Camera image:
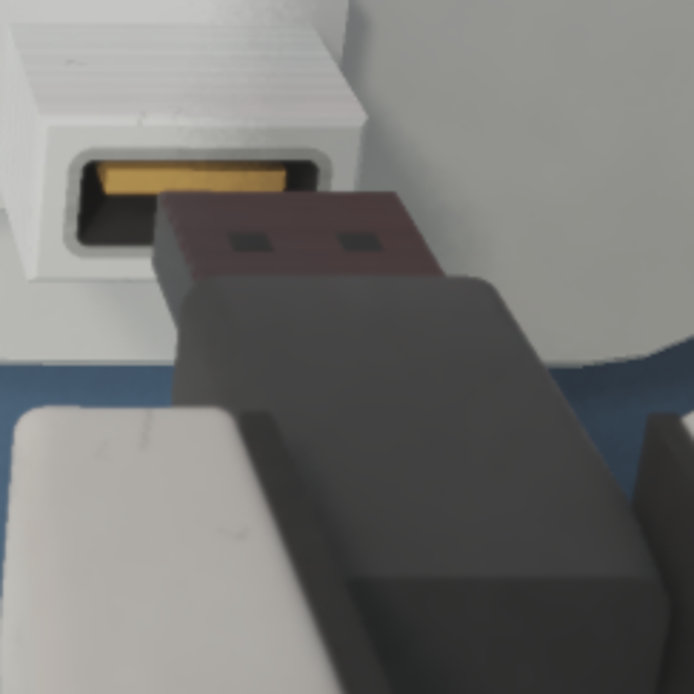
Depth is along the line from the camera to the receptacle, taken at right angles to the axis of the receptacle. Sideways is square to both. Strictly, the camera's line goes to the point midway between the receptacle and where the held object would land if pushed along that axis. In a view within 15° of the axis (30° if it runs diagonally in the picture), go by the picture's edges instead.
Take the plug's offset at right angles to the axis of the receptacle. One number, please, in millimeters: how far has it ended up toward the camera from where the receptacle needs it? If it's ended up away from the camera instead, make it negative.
+2.2 mm

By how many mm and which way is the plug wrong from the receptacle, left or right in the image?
3.0 mm right

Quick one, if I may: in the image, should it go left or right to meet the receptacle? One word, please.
left
